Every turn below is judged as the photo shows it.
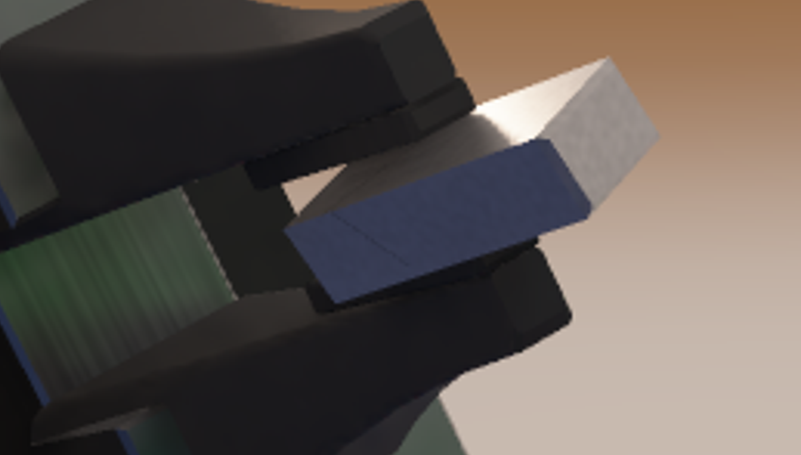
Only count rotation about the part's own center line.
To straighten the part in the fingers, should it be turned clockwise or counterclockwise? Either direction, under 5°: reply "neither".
Clockwise

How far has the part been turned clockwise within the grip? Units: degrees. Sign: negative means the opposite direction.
-12
